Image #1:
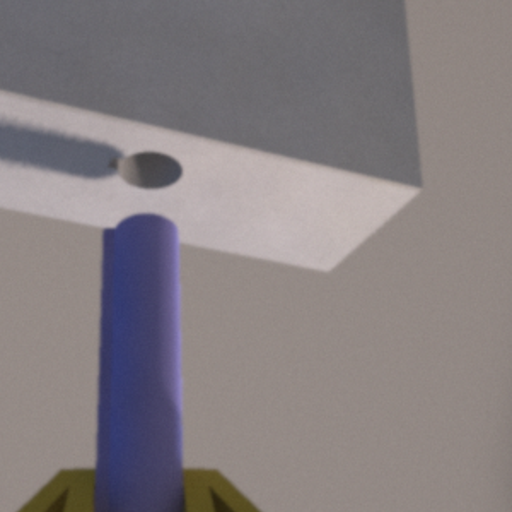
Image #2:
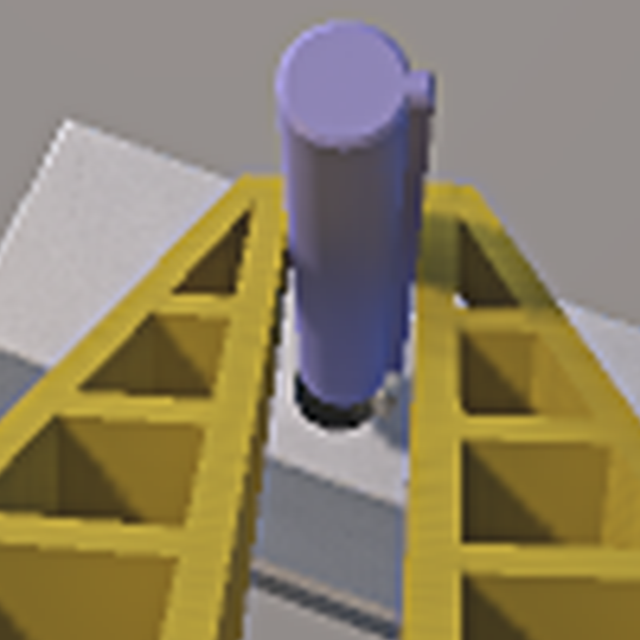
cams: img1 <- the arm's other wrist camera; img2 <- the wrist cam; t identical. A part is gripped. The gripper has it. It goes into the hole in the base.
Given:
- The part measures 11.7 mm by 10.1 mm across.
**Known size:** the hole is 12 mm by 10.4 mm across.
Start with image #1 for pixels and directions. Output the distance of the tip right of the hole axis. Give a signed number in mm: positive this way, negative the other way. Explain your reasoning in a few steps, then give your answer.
Tip at (146, 230), hole at (150, 171)
Gap along the axis ≈ 11.3 mm
Pushed straight in, it lands at (148, 168)
Its miss has a component of 2.1 px left
Scale that way ≈ 6.26 px/mm
Offset = 2.1 / 6.26 = 0.3 mm
=> -0.3

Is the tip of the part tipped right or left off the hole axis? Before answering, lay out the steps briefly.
Tip at (146, 230)
30 mm back along its center line: (145, 406)
If it were straight, that would be at (139, 415)
The difference has a component of 5.6 px right
At about 7.1 px/mm, that's 5.6 / 7.1 = 0.8 mm
Its back end leans asin(0.8 / 30) = 2° that way, so its tip points left
=> Left

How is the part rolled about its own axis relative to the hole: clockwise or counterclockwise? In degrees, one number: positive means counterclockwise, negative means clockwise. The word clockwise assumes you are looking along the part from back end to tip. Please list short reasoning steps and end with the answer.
Across its tip, its midline runs from (112, 230) to (179, 230)
Matched to the hole, that would run from (113, 224) to (177, 237)
So it's rolled about 18° counterclockwise
=> 18

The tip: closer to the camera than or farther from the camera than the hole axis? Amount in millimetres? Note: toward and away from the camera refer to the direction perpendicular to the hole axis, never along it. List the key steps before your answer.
Image #1: tip at (146, 230), hole at (150, 171)
Image #2: tip at (344, 362), hole at (338, 389)
Let g be the gap along the axis, d the offset away from image #1's camera, and s the offset to the right in image #1
s ≈ -0.3 mm
In image #1 it looks 9.0 mm out along the axis: 0.83 g + 0.56 d = 9.0
In image #2 it looks 3.0 mm out along the axis: 0.32 g + 0.95 d - 0.02 s = 3.0
Solving: g = 11.3 mm, d = -0.6 mm
=> Closer, 0.6 mm

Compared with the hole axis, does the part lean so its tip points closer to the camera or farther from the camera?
Farther
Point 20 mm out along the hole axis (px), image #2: (344, 329)
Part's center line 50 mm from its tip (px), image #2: (344, 230)
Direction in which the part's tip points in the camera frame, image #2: [0.06, 0.47, 0.88]
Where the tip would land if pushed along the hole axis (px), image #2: (340, 395)

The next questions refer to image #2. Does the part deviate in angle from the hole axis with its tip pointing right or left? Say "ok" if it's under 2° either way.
ok
